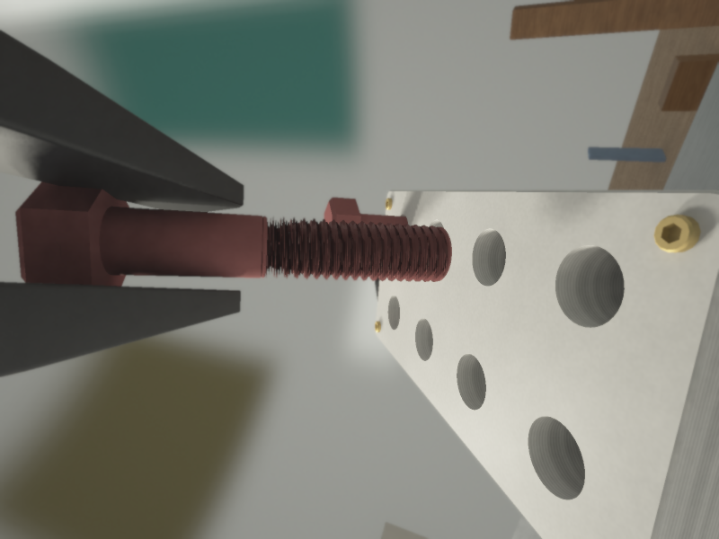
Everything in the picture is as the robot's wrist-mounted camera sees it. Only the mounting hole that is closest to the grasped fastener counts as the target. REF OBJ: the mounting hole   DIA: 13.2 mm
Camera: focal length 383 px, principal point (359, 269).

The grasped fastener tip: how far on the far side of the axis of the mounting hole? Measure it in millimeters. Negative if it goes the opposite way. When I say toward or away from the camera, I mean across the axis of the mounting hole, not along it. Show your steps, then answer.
Tip at (439, 254), mounting hole at (487, 257)
Gap along the axis ≈ 14.0 mm
Pushed straight in, it lands at (497, 256)
Its miss has a component of 9.2 px toward the camera
Scale that way ≈ 2.64 px/mm
Offset = 9.2 / 2.64 = 3.5 mm
Answer: -3.5
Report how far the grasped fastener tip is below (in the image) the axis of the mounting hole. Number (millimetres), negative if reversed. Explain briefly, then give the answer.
Tip at (439, 254), mounting hole at (487, 257)
Gap along the axis ≈ 14.0 mm
Pushed straight in, it lands at (497, 256)
Its miss has a component of 1.2 px up in the image
Scale that way ≈ 4.44 px/mm
Offset = 1.2 / 4.44 = 0.3 mm
Answer: -0.3
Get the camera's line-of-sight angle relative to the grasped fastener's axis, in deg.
63°
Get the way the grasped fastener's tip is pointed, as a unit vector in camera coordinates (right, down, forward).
[0.97, 0.03, 0.26]
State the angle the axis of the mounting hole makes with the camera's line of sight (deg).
56°
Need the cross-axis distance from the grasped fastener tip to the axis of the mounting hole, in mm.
3.5 mm
